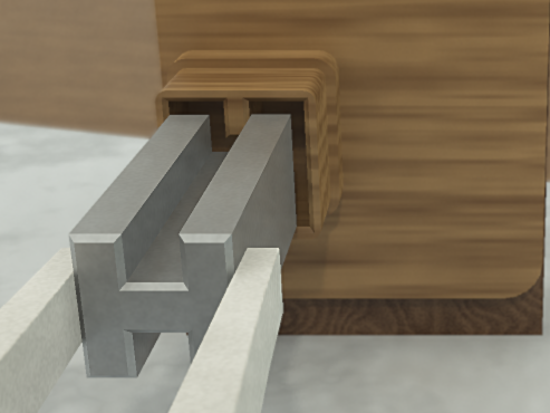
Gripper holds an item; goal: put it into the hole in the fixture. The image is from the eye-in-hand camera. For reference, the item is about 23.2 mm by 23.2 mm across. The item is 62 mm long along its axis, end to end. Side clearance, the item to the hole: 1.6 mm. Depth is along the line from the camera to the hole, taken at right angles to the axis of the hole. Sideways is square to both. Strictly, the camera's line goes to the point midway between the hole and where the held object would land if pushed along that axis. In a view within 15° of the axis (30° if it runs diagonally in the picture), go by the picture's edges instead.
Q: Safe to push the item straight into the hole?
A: Yes. It's lined up and straight, so push it straight in.
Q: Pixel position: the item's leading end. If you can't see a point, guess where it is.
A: (235, 170)
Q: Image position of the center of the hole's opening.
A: (239, 166)
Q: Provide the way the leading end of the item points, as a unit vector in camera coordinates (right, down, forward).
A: [0.00, -0.34, 0.94]
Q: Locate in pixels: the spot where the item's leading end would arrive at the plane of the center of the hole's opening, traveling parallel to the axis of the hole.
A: (237, 166)
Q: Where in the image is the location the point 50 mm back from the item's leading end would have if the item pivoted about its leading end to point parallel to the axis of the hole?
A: (174, 277)
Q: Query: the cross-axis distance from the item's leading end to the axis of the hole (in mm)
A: 0.5 mm
